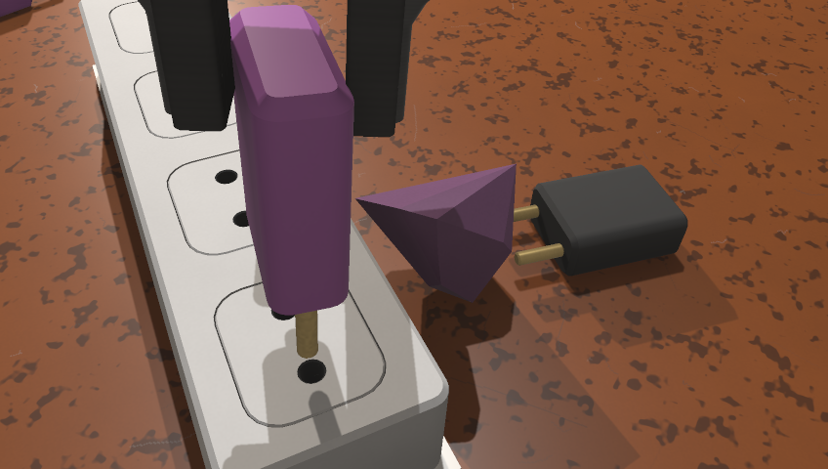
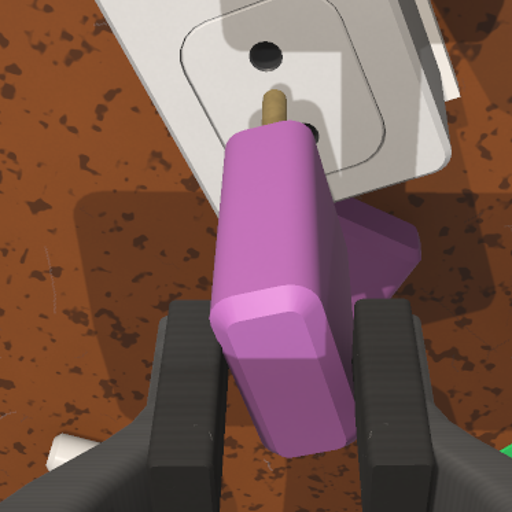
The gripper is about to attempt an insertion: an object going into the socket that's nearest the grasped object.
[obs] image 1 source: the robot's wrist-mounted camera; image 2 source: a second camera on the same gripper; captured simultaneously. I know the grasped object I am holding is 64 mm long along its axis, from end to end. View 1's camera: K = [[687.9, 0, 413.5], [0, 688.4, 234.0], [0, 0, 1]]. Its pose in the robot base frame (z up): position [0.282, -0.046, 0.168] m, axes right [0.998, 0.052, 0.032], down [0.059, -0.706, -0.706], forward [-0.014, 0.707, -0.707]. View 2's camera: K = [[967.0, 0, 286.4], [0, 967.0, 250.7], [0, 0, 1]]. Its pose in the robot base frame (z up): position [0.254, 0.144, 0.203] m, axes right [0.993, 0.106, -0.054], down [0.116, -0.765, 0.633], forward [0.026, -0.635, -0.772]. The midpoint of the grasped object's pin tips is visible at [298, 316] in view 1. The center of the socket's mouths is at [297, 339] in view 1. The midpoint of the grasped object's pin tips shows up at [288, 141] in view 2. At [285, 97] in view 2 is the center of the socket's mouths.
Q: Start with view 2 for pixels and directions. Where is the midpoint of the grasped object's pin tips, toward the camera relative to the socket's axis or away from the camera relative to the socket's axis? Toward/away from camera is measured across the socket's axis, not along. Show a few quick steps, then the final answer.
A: View 2: tip at [288, 141], socket at [285, 97]
View 1: tip at [298, 316], socket at [297, 339]
Let g be the gap along the axis, d the offset away from view 2's camera, and s the offset to the right in view 2
s ≈ 1.5 mm
In view 2 it looks 8.1 mm out along the axis: 0.51 g + 0.86 d - 0.01 s = 8.1
In view 1 it looks 4.8 mm out along the axis: 0.6 g - 0.77 d - 0.21 s = 4.8
Solving: g = 11.7 mm, d = 2.5 mm
So: away
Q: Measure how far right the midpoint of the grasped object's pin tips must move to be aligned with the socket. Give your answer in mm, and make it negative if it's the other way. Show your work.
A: Tip at [288, 141], socket at [285, 97]
Gap along the axis ≈ 11.7 mm
Pushed straight in, it lands at [291, 109]
Its miss has a component of 7.6 px right
Scale that way ≈ 5.1 px/mm
Offset = 7.6 / 5.1 = 1.5 mm
So: -1.5
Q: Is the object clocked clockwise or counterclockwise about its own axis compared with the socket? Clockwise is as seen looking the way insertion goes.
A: clockwise
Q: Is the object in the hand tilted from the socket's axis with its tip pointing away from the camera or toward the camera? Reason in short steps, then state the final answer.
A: Tip at [288, 141]
50 mm back along its center line: [289, 321]
If it were straight, that would be at [270, 326]
The difference has a component of 7.1 px toward the camera
At about 4.92 px/mm, that's 7.1 / 4.92 = 1.4 mm
Its tail end leans asin(1.4 / 50) = 2° that way, so its tip points away from the camera
So: away
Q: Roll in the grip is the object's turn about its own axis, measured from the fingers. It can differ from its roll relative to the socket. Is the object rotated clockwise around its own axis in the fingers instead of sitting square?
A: no
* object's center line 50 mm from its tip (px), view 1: [289, 122]
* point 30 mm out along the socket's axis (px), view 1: [284, 249]
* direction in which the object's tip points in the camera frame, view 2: [0.00, -0.62, 0.79]
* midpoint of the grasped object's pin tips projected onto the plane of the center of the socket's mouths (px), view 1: [302, 348]
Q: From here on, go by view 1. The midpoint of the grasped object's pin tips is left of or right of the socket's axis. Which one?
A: right
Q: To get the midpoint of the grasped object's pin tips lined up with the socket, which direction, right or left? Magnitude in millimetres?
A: left, 0.8 mm
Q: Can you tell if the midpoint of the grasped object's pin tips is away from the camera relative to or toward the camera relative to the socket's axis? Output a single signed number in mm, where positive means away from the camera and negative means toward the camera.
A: -2.8
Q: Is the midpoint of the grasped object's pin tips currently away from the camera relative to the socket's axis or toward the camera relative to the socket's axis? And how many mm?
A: toward, 2.8 mm
